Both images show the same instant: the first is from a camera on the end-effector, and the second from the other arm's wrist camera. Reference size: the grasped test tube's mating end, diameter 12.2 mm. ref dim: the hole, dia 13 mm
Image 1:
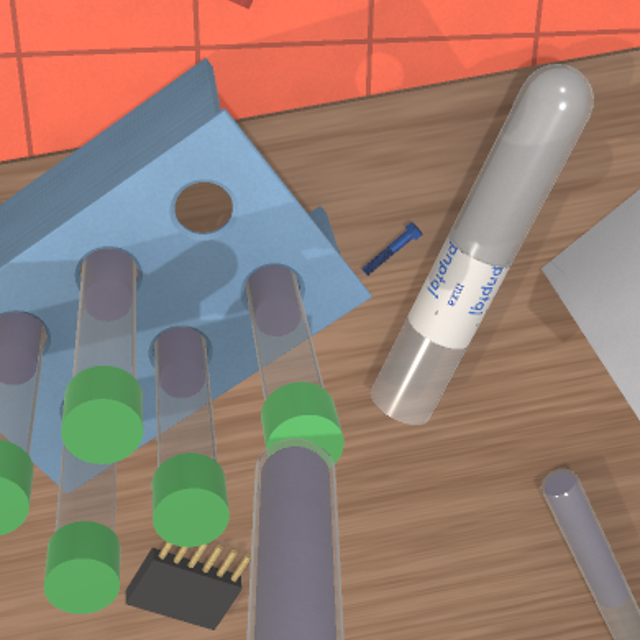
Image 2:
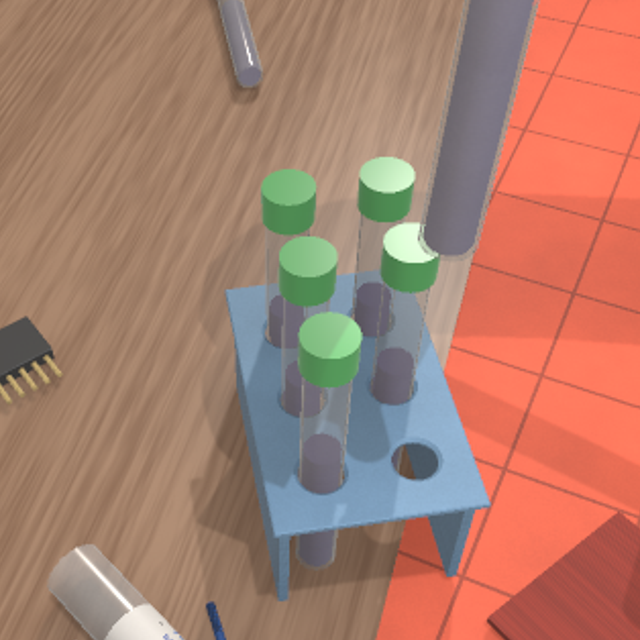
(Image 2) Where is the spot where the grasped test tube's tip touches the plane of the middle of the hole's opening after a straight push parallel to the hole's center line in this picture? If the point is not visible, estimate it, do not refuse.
(403, 483)

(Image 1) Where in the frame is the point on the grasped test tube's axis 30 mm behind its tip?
(295, 617)

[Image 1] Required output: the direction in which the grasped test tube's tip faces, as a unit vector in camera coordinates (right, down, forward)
[0.00, -0.47, 0.88]

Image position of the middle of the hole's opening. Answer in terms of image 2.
(415, 458)

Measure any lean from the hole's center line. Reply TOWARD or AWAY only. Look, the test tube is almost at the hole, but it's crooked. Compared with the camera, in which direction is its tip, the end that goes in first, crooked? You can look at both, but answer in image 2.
TOWARD

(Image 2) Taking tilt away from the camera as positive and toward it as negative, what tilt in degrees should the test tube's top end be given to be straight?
-6.9°

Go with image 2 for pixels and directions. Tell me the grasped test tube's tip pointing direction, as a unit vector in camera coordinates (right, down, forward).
[-0.01, 0.70, 0.71]

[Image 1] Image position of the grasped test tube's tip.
(295, 467)

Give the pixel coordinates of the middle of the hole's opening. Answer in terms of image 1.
(204, 210)

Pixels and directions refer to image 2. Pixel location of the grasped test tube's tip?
(447, 244)

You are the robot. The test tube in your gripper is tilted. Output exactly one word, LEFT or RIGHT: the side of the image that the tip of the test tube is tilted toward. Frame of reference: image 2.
LEFT

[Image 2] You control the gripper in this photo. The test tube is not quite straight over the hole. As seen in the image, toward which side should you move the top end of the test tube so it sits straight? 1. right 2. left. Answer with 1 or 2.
2

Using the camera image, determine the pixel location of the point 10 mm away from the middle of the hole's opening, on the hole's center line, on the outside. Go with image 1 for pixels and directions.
(206, 231)

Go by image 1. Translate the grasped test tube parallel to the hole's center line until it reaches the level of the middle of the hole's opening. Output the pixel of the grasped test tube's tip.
(245, 208)

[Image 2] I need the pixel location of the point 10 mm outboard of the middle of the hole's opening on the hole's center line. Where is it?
(419, 437)

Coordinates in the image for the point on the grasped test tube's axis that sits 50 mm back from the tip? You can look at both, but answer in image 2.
(499, 11)

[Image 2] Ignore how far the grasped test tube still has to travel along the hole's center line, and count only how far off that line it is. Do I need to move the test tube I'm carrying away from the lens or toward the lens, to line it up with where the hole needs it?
I need to move it away from the lens.

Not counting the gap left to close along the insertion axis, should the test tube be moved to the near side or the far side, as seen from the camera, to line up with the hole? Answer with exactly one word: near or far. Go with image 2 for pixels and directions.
far
